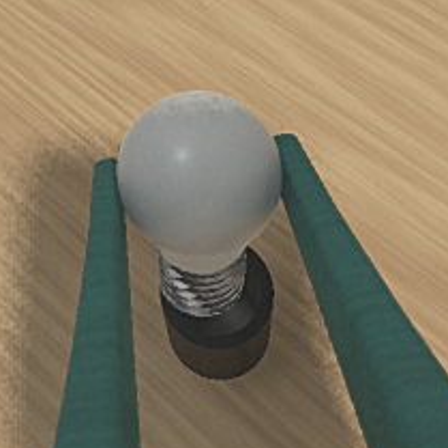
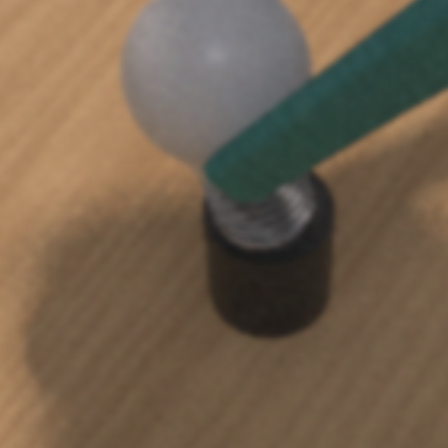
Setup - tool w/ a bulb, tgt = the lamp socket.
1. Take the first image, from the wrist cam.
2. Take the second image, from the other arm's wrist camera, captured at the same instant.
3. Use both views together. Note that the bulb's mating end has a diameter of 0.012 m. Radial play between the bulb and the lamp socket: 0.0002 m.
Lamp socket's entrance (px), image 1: [216, 290]
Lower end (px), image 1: [201, 278]
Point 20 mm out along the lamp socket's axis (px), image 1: [213, 237]
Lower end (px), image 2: [265, 208]
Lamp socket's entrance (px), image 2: [268, 209]
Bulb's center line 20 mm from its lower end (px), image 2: [227, 101]
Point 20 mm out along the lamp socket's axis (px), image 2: [266, 101]
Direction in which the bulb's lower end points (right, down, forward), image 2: [0.18, 0.50, 0.84]
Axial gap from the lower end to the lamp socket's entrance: 2.9 mm
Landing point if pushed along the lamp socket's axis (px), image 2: [265, 222]
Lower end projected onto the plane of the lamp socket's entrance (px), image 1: [202, 285]
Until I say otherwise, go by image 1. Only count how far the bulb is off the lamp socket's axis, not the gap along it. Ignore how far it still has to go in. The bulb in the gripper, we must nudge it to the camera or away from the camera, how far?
To the camera, 0.7 mm.
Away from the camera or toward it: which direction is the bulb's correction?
Toward the camera.
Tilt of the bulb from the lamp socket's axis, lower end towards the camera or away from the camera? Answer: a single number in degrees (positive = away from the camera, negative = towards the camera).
-10.7
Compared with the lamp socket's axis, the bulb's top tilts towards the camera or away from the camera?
Away
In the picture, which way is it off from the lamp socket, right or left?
left
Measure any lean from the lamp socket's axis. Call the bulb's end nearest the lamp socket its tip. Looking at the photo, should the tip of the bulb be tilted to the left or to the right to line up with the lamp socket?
To the right.
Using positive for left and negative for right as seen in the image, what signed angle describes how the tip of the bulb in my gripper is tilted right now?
1.6°
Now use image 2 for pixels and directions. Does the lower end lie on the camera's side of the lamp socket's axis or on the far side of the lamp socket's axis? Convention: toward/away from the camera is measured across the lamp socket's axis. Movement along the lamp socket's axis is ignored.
Camera's side
